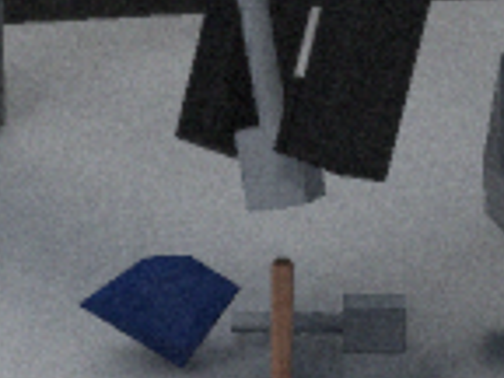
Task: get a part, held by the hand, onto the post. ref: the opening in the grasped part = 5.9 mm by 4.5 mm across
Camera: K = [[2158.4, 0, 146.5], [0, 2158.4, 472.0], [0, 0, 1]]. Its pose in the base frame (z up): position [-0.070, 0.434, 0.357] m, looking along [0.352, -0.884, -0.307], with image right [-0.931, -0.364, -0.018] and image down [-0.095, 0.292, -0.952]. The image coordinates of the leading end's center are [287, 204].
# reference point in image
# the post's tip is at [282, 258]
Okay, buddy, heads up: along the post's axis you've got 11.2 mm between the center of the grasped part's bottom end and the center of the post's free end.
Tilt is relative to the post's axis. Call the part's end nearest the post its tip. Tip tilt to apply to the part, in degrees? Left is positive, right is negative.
+10°
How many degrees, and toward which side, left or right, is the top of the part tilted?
10 degrees, left
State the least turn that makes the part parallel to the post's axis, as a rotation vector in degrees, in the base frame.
[-3, -11, 0]
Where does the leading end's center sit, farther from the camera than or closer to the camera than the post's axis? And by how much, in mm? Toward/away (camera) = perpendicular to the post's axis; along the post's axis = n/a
Unclear from this view: somewhere between 11 mm closer and 3 mm farther. I'd look again from closer, or from another side.
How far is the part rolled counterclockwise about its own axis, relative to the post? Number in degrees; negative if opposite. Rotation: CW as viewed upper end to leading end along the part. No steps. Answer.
0
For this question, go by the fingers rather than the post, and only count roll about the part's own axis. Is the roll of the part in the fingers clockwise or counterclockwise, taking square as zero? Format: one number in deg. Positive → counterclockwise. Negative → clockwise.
25
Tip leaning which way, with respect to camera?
Toward the camera.
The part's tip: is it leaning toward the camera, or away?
toward
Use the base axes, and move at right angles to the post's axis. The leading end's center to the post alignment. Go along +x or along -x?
+x
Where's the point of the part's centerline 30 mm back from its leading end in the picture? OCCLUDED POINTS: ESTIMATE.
[262, 54]
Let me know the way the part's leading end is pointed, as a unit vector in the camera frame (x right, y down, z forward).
[0.18, 0.96, 0.19]
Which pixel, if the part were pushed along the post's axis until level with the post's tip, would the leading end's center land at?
[287, 259]
